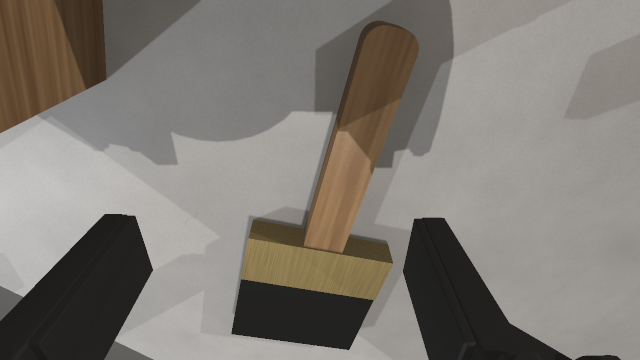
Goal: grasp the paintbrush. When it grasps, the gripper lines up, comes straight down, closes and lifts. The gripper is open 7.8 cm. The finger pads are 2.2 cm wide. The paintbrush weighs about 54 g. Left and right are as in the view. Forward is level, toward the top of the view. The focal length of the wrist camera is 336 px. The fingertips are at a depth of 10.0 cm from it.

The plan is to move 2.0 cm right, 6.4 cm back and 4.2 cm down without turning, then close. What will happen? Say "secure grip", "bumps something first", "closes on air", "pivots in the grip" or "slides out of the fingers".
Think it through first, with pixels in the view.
Open fingertips: (256, 282) and (410, 282)
Their height above the table: 0.6 cm
Way in: a finger hits the paintbrush at (251, 277).
Answer: bumps something first

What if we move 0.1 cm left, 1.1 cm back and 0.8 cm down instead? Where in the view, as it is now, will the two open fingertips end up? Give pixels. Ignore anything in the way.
(162, 251) and (396, 253)

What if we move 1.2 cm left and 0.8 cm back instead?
(111, 262) and (364, 264)

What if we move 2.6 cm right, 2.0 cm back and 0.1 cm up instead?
(242, 290) and (479, 292)
